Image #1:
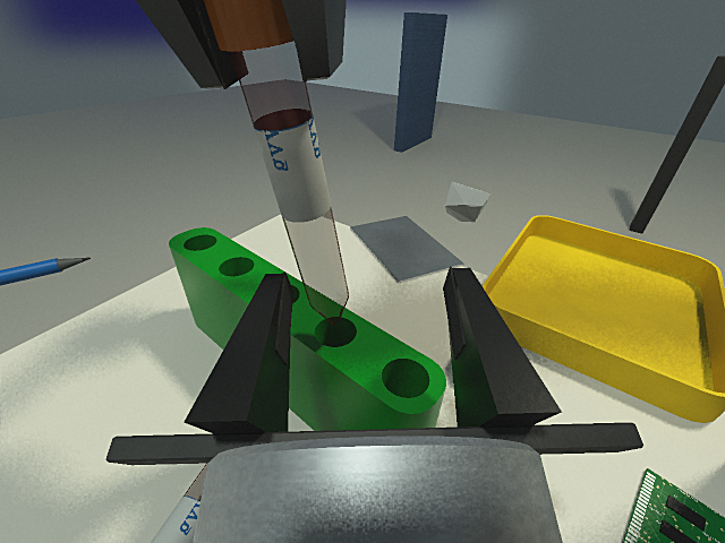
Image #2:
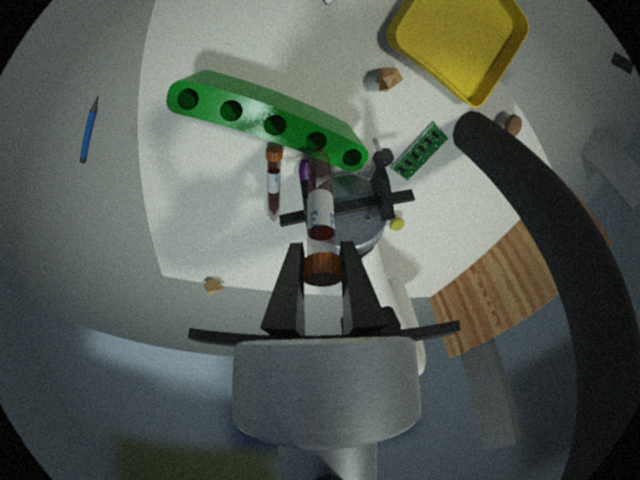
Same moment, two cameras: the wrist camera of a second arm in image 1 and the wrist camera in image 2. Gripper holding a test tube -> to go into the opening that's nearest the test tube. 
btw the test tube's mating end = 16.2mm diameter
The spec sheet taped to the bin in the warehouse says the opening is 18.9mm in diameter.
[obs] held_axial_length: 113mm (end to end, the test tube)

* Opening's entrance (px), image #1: (335, 331)
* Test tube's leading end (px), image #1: (335, 320)
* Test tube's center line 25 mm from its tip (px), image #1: (324, 278)
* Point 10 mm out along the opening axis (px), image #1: (335, 314)
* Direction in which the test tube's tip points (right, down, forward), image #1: [0.11, 0.75, 0.66]
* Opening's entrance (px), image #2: (316, 141)
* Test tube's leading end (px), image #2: (318, 149)
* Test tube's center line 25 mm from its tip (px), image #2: (319, 168)
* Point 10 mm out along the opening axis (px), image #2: (317, 146)
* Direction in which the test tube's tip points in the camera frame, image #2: [-0.02, -0.84, 0.54]
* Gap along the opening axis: 9.6 mm
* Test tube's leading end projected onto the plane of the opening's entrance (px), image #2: (317, 144)
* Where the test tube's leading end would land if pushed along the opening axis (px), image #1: (335, 336)

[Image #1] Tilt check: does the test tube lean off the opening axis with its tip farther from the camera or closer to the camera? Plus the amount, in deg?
6 deg farther

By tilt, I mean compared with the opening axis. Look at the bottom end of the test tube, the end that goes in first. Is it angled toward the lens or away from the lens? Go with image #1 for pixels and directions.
away

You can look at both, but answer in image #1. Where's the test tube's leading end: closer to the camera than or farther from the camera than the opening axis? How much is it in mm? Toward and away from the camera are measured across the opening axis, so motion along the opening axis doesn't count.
3.4 mm closer

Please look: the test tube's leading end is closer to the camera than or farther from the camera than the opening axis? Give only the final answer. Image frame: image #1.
Closer

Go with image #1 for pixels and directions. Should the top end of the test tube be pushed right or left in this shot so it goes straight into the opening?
Right.
